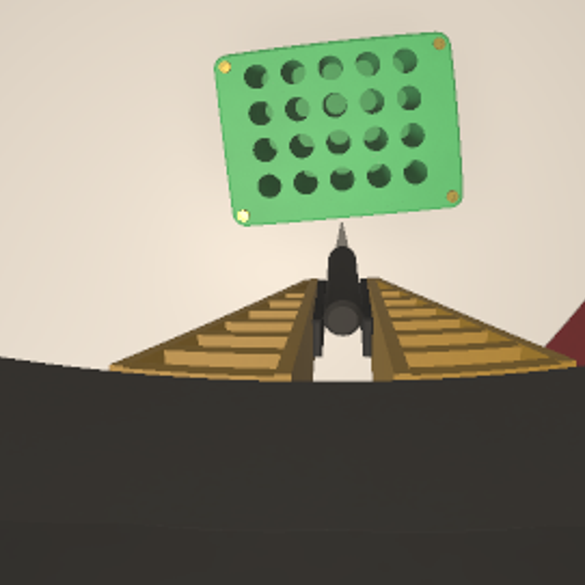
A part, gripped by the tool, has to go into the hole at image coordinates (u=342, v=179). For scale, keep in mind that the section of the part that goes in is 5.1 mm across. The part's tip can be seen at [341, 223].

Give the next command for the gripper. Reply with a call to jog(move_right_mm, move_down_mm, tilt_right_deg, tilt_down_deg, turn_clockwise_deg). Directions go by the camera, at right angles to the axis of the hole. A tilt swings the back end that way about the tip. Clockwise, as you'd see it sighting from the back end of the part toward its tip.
jog(-0.1, -13.1, 0, 2, 0)
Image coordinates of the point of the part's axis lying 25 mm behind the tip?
[342, 238]
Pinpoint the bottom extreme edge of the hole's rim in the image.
[342, 191]
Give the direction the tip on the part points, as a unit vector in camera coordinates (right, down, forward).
[0.13, -0.14, 0.98]
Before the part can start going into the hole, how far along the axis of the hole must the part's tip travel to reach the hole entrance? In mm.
Unclear when looking along the axis: probably 15 to 38 mm. A side view would help.
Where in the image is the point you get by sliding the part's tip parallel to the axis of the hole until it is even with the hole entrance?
[341, 209]
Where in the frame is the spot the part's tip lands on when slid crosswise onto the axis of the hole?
[342, 190]
